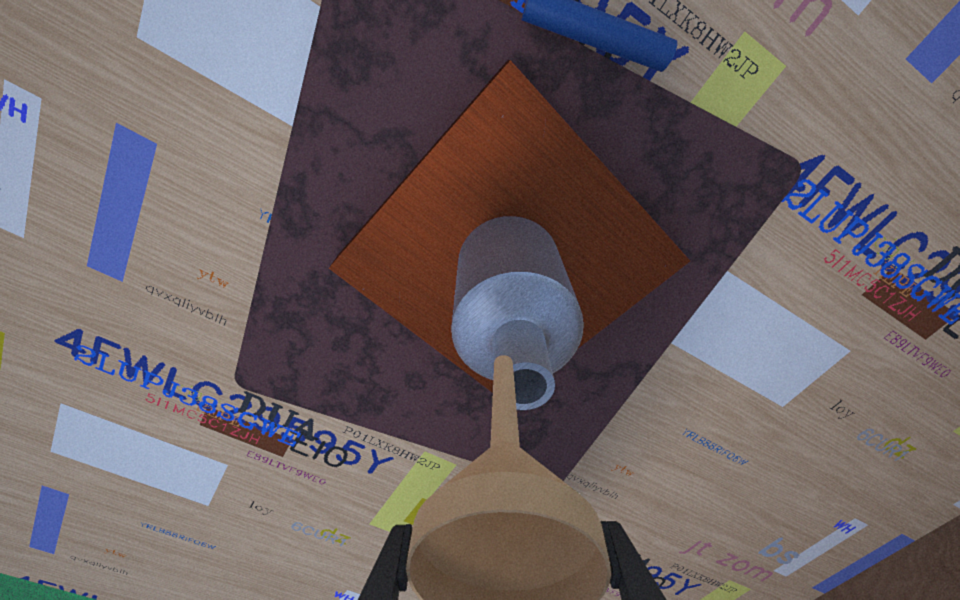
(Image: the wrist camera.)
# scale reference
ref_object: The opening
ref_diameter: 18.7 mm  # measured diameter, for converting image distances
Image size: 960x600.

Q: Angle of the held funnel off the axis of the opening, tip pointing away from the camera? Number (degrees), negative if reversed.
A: 1
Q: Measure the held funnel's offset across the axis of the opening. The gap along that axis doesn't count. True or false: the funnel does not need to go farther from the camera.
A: False
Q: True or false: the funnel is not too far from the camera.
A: True
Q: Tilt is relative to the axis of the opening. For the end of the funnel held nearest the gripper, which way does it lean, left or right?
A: left
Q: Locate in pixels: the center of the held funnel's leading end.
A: (503, 362)
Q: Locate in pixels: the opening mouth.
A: (524, 386)
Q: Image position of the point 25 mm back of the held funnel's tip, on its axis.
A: (504, 404)
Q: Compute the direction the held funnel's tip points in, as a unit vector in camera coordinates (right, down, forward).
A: [0.04, -0.48, 0.88]
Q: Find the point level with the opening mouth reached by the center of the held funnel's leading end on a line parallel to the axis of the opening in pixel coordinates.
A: (503, 359)
